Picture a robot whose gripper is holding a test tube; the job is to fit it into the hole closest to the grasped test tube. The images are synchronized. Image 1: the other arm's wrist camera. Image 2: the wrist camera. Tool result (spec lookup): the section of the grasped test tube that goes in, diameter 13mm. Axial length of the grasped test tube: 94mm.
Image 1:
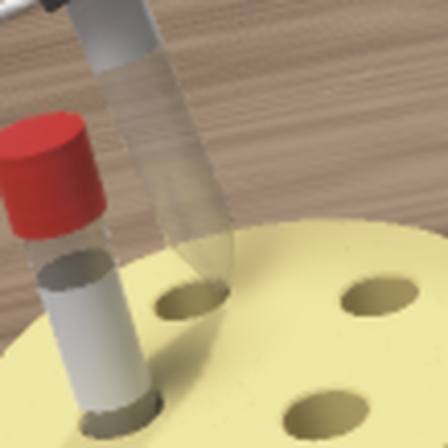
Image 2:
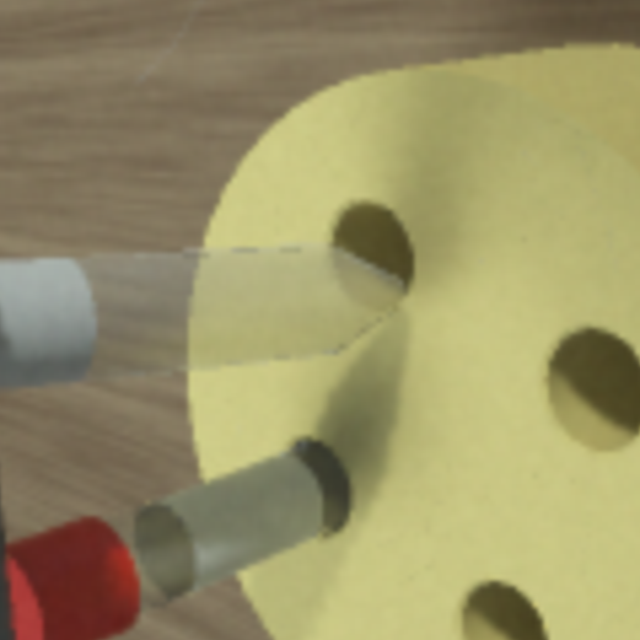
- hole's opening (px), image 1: (189, 298)
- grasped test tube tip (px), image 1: (224, 286)
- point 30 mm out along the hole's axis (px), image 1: (150, 153)
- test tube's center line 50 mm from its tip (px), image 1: (119, 35)
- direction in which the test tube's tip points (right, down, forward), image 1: [0.35, 0.80, 0.48]
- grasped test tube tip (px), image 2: (398, 292)
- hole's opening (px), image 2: (368, 258)
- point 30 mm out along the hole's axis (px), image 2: (196, 307)
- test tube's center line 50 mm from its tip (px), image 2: (34, 323)
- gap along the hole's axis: 3 mm
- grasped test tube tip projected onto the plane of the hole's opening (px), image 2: (411, 288)
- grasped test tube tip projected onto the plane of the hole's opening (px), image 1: (227, 299)
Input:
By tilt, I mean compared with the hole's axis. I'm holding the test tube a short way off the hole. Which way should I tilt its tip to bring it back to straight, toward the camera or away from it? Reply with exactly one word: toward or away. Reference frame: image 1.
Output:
away
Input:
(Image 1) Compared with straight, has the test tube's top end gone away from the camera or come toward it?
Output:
Away
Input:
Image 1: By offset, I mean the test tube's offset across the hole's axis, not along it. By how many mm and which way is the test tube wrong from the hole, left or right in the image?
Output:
7 mm right
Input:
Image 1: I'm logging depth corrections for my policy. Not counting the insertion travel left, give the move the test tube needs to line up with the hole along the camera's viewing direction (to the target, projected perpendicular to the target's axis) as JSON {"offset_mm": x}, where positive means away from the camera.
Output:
{"offset_mm": 4}
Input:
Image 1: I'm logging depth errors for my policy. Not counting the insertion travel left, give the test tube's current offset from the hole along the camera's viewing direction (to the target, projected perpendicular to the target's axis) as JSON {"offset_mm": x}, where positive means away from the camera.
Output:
{"offset_mm": -4}
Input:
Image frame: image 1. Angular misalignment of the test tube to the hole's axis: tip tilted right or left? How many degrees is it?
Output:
right, 8 deg
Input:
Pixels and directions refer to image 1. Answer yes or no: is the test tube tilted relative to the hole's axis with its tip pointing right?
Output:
yes
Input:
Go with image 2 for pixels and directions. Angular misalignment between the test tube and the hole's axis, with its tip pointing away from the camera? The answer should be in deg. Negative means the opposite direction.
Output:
-6
